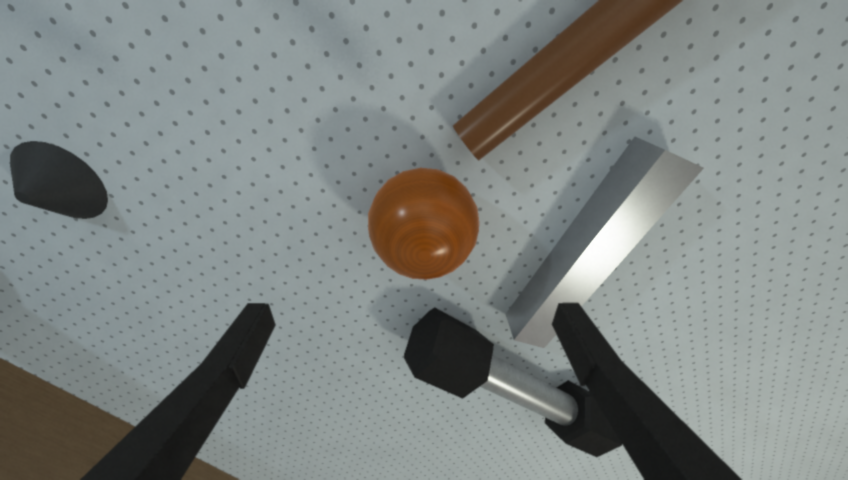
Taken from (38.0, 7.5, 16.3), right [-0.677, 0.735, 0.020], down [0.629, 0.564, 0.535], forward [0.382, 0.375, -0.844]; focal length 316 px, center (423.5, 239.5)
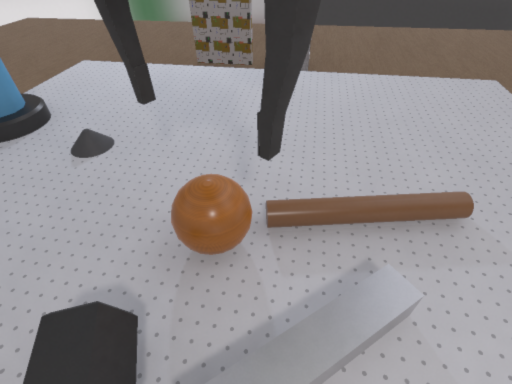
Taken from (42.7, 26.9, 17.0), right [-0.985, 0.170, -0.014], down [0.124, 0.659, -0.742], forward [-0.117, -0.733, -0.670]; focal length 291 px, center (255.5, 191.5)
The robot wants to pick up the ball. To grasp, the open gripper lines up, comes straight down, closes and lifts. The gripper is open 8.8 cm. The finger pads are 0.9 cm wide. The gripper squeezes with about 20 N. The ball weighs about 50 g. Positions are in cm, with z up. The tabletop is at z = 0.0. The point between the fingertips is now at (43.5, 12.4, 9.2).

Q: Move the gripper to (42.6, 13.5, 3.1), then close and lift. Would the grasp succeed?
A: Yes.

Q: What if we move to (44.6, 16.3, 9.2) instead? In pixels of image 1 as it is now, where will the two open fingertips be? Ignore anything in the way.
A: (355, 381) and (590, 379)

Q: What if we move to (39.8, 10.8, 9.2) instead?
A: (287, 204) and (638, 206)
